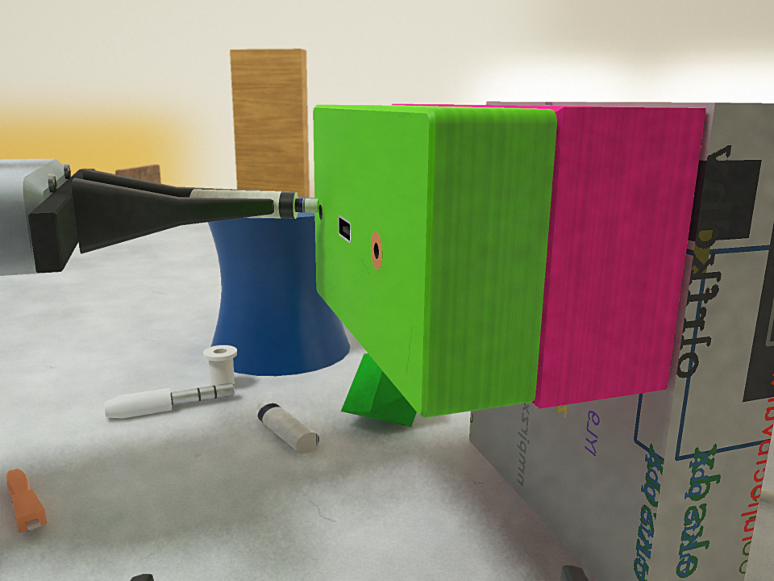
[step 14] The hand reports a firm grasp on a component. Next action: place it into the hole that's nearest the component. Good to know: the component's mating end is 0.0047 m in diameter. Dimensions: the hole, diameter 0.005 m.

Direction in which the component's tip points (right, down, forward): [1.00, 0.03, -0.02]
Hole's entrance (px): (320, 212)
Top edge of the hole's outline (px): (320, 204)
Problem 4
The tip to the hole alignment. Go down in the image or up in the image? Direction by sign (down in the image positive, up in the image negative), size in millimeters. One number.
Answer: 2.1
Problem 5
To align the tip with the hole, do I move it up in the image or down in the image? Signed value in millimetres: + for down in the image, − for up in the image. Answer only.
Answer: 2.1
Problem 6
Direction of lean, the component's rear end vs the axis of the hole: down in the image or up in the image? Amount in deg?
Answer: Up, 4 deg
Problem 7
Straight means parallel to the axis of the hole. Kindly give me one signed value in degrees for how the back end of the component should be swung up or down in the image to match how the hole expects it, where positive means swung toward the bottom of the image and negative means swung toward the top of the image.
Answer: +4°
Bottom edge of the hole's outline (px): (320, 219)
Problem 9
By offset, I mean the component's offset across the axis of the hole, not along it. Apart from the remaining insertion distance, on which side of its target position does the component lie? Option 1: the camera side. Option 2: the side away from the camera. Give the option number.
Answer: 1
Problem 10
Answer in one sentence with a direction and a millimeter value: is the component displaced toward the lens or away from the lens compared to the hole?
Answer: It is displaced 4.1 mm toward the lens.
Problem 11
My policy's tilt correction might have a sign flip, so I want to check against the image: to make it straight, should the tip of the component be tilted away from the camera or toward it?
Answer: The tip should be tilted away from the camera.
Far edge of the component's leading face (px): (318, 206)
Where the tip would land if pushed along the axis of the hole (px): (322, 205)
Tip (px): (318, 205)
